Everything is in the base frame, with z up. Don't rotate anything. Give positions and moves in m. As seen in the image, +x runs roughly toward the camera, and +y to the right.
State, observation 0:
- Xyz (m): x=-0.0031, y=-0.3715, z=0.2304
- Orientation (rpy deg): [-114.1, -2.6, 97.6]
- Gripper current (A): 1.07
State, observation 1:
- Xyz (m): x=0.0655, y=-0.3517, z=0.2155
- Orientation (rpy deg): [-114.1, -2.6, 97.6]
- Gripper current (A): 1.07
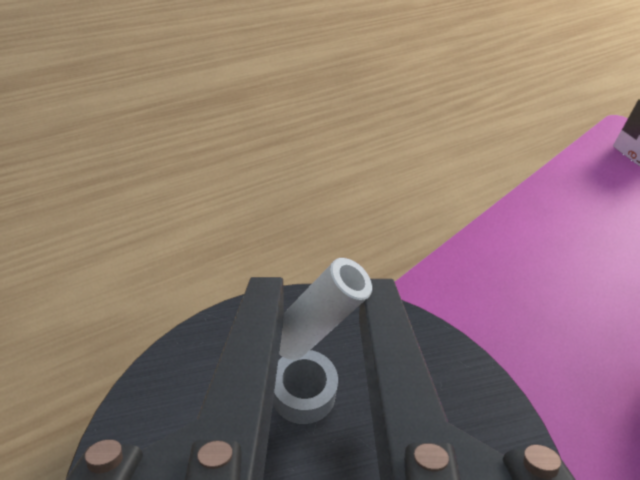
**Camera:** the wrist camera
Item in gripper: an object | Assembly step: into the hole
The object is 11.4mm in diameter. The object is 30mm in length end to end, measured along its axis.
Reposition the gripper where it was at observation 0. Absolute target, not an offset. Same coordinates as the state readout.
x=-0.0031, y=-0.3715, z=0.2304
